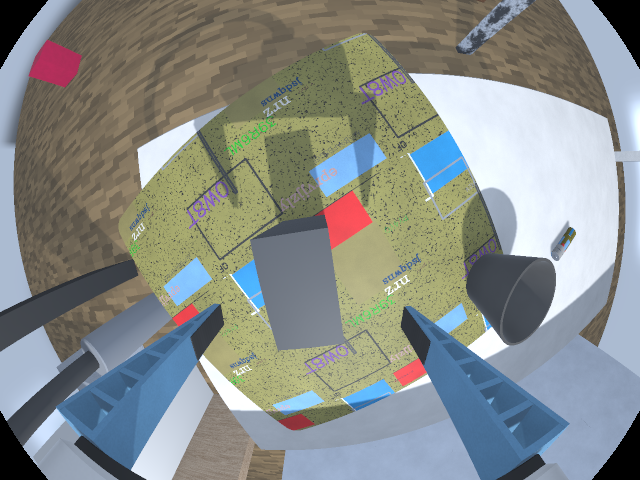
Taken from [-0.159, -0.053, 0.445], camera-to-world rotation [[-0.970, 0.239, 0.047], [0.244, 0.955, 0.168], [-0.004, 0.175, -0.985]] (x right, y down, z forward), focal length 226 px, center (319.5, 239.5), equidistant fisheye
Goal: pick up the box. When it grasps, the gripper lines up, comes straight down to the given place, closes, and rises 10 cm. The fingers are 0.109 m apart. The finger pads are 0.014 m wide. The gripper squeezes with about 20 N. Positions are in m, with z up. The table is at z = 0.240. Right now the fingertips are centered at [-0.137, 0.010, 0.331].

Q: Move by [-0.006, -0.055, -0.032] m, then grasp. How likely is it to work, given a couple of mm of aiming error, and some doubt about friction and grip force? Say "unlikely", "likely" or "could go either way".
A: could go either way

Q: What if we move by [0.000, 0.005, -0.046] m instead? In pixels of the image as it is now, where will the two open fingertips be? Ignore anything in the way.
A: [247, 293] and [384, 294]

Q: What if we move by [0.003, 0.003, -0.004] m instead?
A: [222, 316] and [395, 319]
